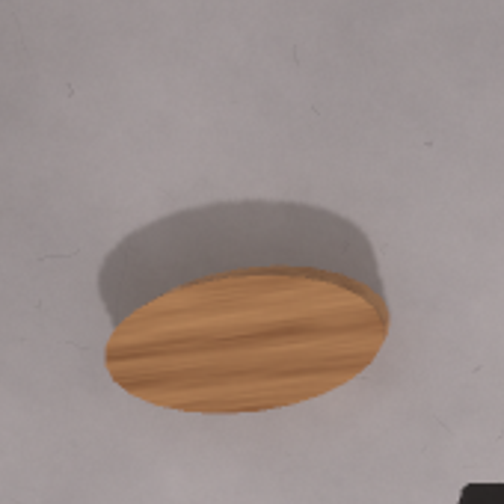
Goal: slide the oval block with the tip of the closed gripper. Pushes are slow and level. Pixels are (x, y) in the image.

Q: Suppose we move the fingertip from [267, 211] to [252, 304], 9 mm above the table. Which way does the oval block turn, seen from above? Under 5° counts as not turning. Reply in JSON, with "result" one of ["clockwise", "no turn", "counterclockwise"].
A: {"result": "no turn"}
